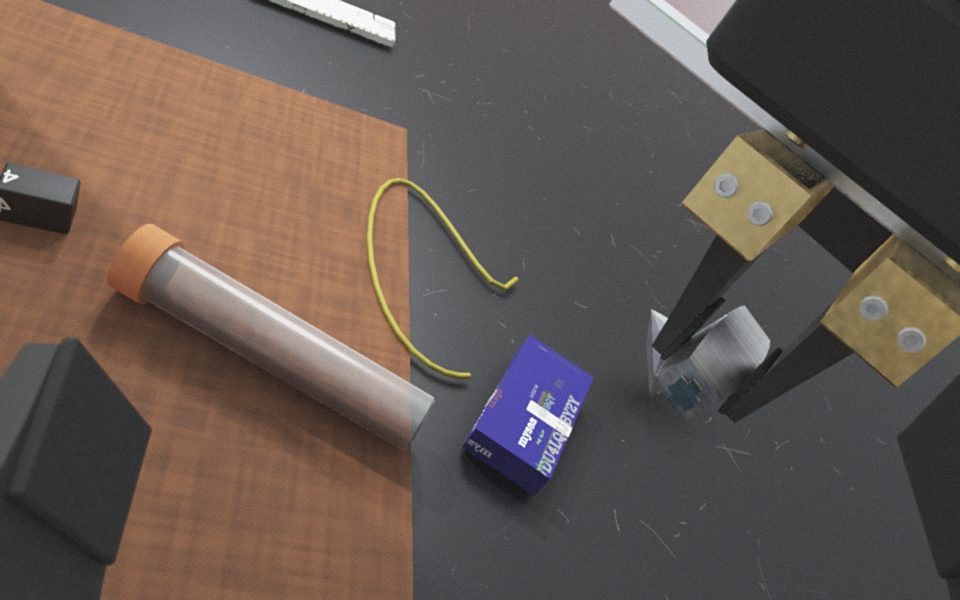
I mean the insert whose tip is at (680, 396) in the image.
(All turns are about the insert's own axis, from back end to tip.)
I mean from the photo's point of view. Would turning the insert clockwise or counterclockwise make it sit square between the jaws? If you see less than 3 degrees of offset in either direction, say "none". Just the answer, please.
counterclockwise

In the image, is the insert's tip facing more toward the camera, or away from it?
toward
